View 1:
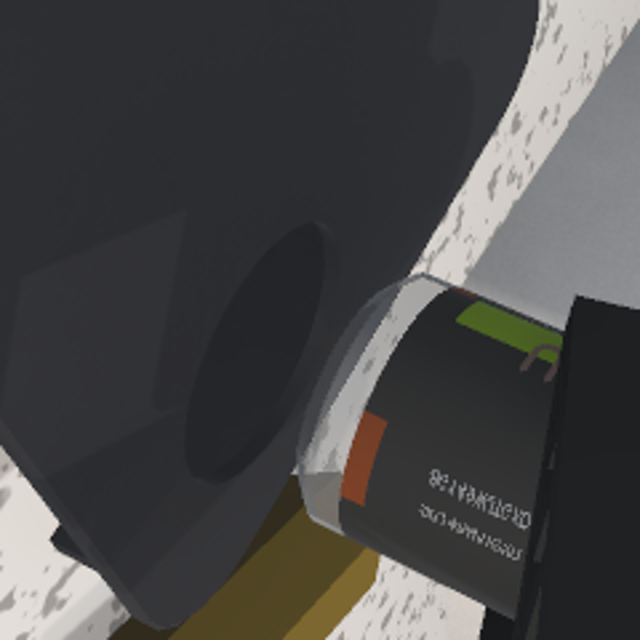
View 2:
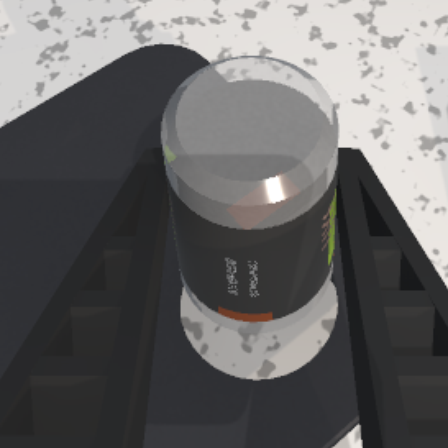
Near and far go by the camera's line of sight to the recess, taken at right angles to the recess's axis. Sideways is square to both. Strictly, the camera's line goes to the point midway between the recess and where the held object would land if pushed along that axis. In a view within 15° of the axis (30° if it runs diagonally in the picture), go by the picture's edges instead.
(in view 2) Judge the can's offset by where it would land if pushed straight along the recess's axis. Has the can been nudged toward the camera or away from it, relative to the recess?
Away from it
